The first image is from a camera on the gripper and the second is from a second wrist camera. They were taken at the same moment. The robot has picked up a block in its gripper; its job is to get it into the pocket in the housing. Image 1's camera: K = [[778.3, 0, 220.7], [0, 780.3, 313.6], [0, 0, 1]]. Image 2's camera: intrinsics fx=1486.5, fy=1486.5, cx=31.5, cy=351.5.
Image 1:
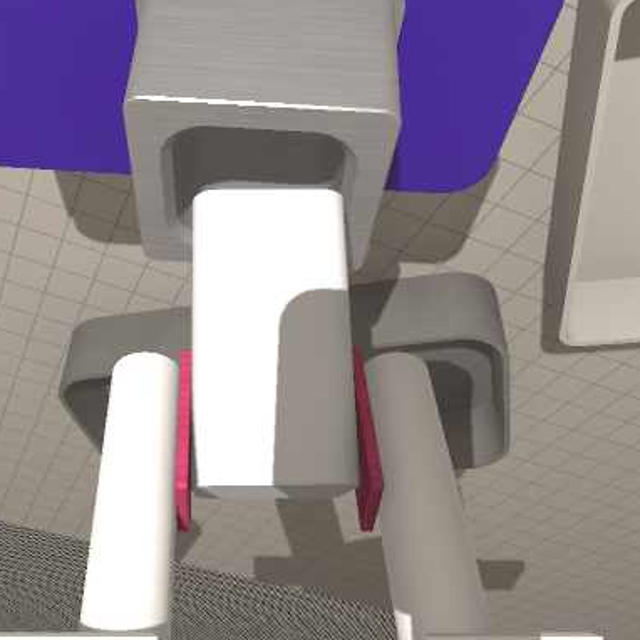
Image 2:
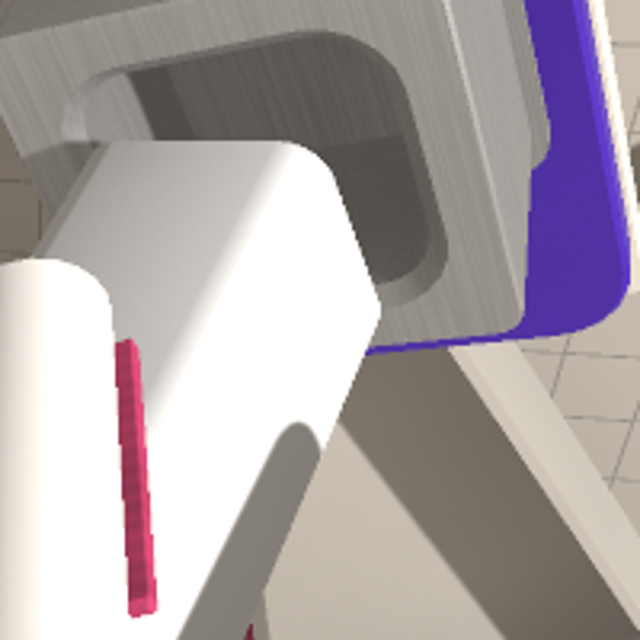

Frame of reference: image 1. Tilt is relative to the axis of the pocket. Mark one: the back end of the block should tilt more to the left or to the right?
left
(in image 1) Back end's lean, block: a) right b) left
a
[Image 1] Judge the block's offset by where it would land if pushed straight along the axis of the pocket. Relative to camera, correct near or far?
Near
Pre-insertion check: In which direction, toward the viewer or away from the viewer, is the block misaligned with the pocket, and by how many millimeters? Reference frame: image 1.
Away from the viewer, 1.9 mm
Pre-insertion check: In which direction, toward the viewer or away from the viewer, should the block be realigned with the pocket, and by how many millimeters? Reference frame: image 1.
Toward the viewer, 1.9 mm
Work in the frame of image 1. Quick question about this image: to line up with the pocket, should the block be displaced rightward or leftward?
It should be displaced leftward.
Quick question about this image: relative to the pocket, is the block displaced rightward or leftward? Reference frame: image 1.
It's displaced rightward.
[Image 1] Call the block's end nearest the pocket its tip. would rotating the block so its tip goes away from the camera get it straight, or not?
yes
